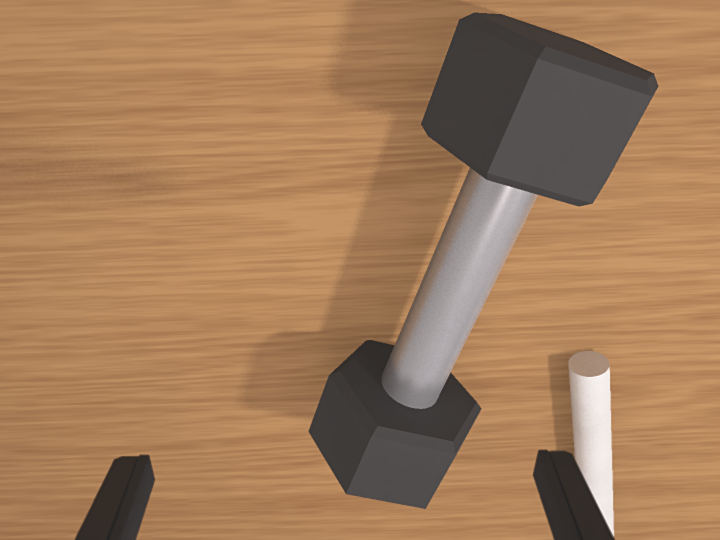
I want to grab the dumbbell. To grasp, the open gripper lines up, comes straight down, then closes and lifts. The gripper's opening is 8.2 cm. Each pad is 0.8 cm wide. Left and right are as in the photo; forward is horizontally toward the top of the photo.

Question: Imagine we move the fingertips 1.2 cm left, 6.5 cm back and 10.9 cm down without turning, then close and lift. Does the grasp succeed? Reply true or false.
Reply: false

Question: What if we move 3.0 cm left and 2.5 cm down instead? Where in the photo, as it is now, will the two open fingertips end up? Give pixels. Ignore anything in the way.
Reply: [57, 389] and [389, 386]

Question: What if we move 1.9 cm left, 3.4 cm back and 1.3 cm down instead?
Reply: [114, 521] and [430, 516]

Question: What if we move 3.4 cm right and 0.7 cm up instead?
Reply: [309, 489] and [704, 483]

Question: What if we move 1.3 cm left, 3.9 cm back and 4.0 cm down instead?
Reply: [165, 451] and [436, 448]
